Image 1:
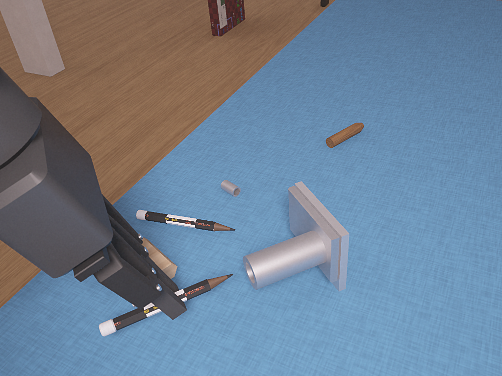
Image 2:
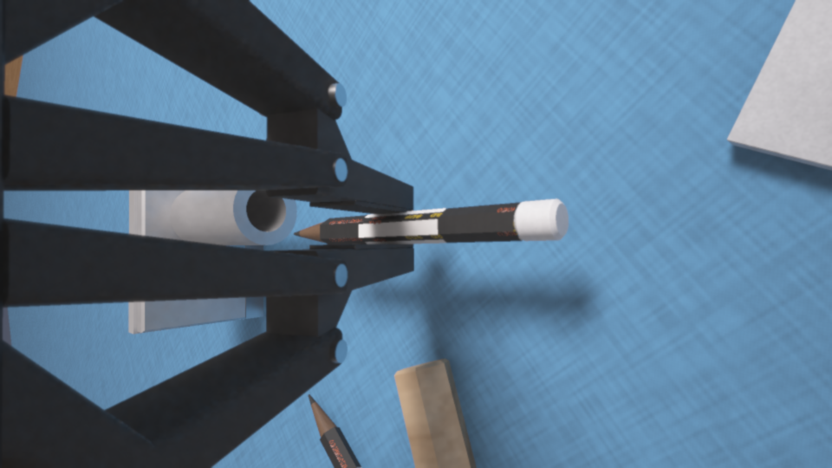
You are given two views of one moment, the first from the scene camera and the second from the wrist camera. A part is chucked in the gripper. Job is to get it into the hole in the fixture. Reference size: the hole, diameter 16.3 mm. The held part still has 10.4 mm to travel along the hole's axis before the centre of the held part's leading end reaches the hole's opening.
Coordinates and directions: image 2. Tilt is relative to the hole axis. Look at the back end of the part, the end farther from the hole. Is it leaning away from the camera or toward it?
Away

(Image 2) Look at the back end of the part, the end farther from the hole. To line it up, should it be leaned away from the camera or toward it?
Toward it

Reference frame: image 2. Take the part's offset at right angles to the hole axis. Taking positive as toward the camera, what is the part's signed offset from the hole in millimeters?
-4.3 mm

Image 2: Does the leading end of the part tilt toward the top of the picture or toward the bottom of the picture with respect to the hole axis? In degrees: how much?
down, 1°

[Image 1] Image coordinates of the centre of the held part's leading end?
[233, 274]

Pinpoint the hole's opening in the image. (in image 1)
[250, 272]

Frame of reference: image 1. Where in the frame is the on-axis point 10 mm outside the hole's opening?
[237, 277]

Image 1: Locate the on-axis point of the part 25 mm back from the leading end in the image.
[201, 287]

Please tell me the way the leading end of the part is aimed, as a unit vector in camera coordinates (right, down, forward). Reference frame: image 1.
[0.90, -0.34, 0.26]

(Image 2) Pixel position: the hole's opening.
[266, 210]

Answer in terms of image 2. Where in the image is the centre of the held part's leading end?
[294, 233]

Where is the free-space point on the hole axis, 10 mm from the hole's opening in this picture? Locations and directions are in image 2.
[281, 208]

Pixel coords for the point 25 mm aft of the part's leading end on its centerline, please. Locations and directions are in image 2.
[340, 231]

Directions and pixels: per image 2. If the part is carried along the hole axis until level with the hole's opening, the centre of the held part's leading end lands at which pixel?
[278, 234]

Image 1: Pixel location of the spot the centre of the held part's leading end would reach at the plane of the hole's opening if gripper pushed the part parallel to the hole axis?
[245, 269]
